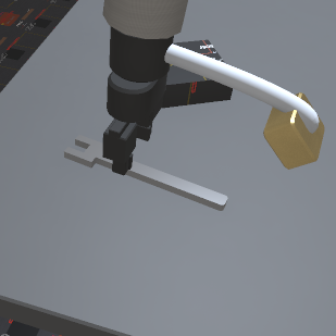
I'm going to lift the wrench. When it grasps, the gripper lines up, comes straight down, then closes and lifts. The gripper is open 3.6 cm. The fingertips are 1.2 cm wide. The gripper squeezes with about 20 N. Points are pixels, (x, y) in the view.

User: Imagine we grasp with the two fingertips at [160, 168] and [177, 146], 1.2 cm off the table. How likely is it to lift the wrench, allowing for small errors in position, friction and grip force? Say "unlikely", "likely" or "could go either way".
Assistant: unlikely
